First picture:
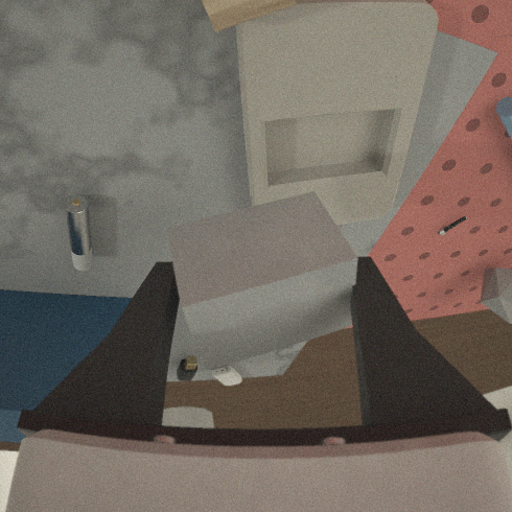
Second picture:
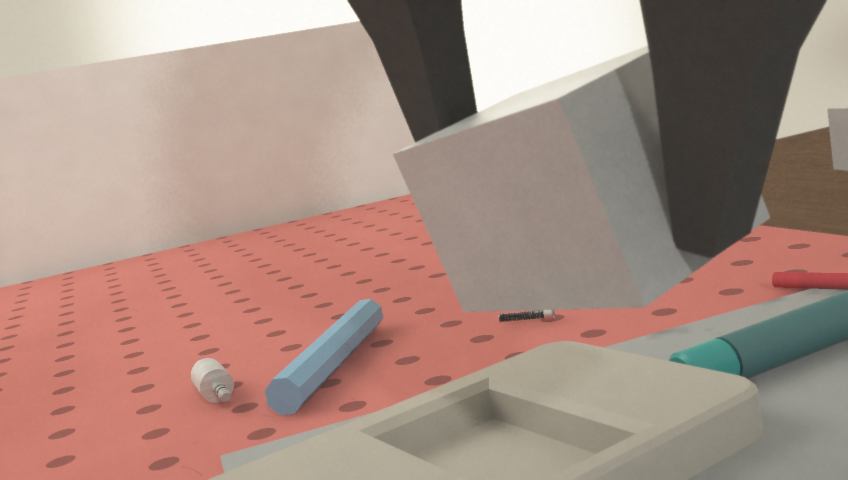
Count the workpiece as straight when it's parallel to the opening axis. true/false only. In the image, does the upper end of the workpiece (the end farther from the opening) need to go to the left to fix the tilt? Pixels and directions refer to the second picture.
false

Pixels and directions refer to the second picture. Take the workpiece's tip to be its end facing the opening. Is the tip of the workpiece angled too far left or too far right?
Too far right

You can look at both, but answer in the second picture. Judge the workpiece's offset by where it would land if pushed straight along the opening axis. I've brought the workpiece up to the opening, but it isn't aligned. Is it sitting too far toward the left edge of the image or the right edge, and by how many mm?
The right edge, 25.1 mm

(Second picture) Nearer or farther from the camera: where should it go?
farther
